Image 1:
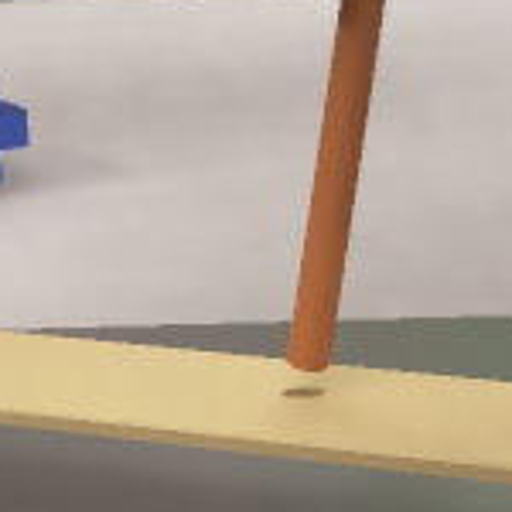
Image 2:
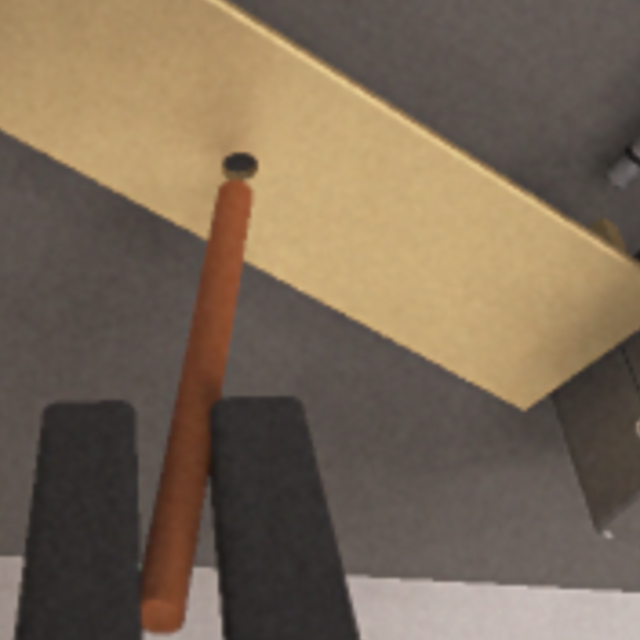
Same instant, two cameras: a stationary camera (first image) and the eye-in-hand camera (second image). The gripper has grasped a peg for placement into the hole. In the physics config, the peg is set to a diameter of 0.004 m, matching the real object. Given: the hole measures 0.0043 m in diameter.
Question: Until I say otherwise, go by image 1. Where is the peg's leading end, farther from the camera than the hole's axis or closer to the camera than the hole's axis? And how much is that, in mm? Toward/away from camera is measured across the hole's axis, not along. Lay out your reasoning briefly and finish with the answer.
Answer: Image 1: tip at x=307, y=365, hole at x=303, y=392
Image 2: tip at x=235, y=193, hole at x=239, y=166
Let g be the gap along the axis, d the offset away from image 1's camera, and s the offset to the right in image 1
s ≈ 0.5 mm
In image 1 it looks 2.5 mm out along the axis: 0.97 g + 0.23 d = 2.5
In image 2 it looks 2.9 mm out along the axis: 0.64 g + 0.75 d - 0.13 s = 2.9
Solving: g = 2.1 mm, d = 2.2 mm
=> Farther, 2.2 mm

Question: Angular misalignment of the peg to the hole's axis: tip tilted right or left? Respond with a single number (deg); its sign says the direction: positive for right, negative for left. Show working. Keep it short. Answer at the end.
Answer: Tip at x=307, y=365
30 mm back along its center line: x=354, y=54
If it were straight, that would be at x=291, y=44
The difference has a component of 62.4 px right
At about 11.04 px/mm, that's 62.4 / 11.04 = 5.7 mm
Its back end leans asin(5.7 / 30) = 11° that way, so its tip points left
=> -11

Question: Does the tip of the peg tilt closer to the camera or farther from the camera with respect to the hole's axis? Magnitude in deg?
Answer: Farther, 6°

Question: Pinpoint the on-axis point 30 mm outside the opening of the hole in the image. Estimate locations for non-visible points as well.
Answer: x=287, y=71

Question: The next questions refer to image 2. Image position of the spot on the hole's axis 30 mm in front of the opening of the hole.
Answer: x=265, y=368

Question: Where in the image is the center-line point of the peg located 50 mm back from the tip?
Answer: x=173, y=534

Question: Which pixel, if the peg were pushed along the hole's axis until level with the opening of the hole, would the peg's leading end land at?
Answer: x=234, y=181

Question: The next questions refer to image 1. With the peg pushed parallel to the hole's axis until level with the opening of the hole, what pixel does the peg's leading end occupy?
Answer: x=308, y=387
